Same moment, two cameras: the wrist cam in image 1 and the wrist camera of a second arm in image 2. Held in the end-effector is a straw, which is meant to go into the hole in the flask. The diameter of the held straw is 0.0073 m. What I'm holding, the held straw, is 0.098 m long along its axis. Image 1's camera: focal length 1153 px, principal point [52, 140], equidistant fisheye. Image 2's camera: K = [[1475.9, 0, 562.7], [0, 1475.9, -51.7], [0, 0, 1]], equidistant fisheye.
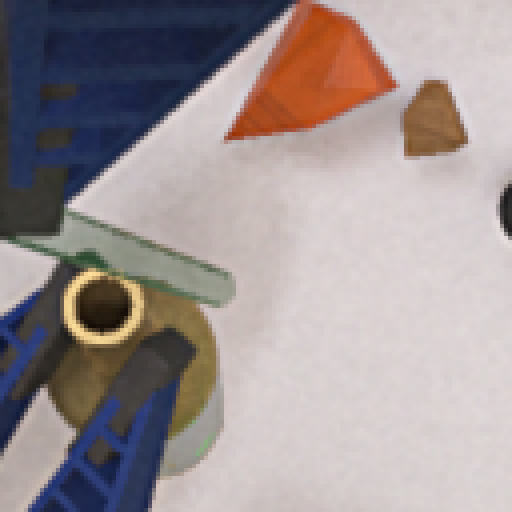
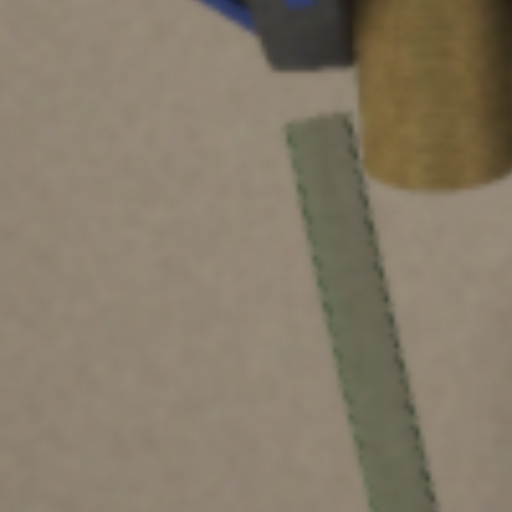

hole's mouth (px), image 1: [103, 305]
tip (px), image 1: [218, 288]
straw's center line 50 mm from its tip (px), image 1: [93, 244]
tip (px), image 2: [316, 117]
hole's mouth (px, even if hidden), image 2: [443, 158]
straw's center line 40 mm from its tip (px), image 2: [395, 473]
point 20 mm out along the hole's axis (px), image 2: [455, 339]
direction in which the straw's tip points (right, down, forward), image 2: [-0.20, -0.98, 0.06]
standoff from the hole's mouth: 2.0 mm
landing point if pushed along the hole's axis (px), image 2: [314, 100]
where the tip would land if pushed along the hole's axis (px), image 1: [218, 291]
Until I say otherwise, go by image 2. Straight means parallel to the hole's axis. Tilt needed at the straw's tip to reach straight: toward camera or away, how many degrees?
Toward, 20°
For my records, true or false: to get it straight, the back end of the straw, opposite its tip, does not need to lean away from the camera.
False
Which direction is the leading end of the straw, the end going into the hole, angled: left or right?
left
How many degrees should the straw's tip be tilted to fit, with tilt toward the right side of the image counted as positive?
7°
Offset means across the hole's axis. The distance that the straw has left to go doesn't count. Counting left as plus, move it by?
-12.4 mm
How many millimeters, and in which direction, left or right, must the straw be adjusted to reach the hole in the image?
12.4 mm, right
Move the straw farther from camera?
No
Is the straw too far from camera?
Yes
